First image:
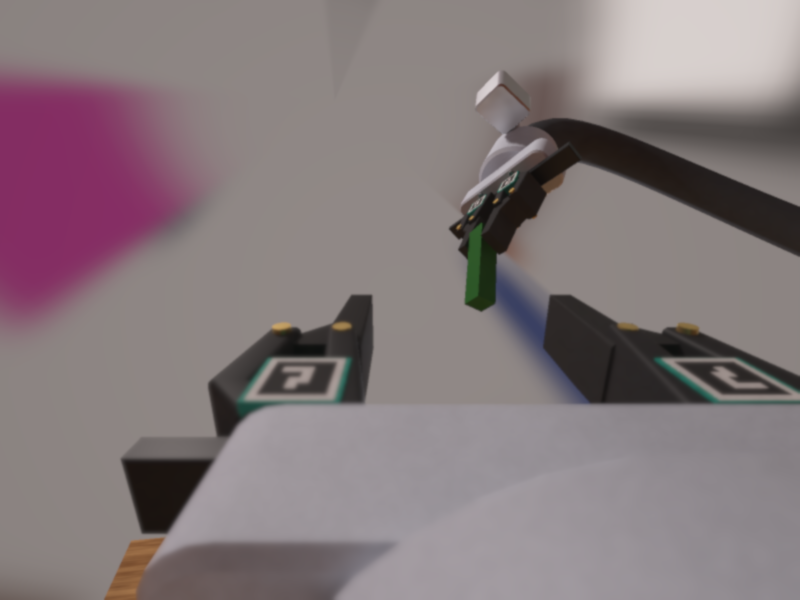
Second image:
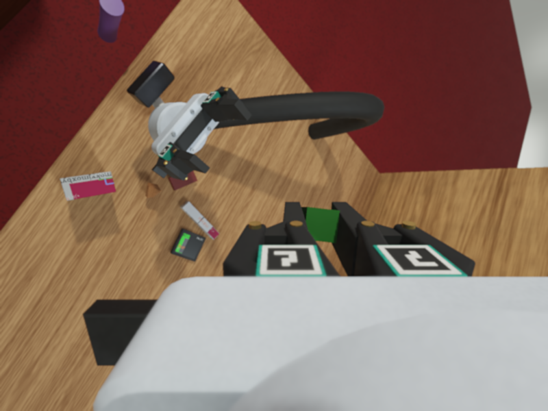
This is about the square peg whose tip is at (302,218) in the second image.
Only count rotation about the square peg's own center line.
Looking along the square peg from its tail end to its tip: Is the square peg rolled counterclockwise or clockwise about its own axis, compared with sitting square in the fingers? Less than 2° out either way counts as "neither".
Clockwise
